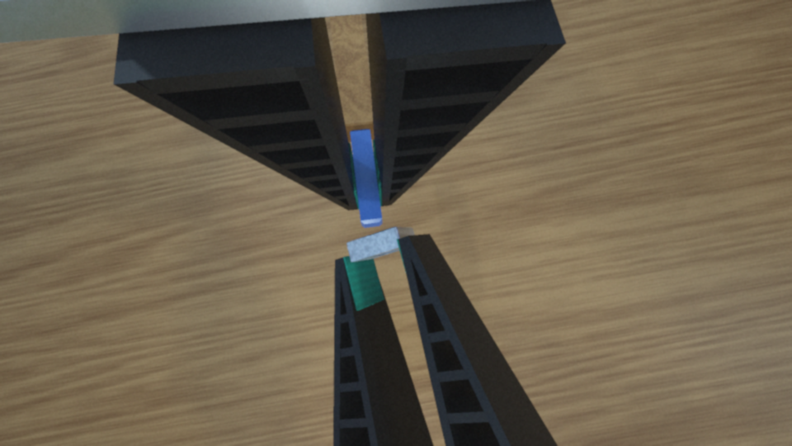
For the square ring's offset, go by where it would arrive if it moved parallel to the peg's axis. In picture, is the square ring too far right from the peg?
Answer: Yes

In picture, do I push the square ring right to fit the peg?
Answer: No

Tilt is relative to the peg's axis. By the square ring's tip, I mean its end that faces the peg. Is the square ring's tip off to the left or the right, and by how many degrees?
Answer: The left, 8°

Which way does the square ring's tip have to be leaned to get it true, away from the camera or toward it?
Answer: Away

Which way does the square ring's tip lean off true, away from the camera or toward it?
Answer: Toward

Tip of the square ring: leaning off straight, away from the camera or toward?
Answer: Toward
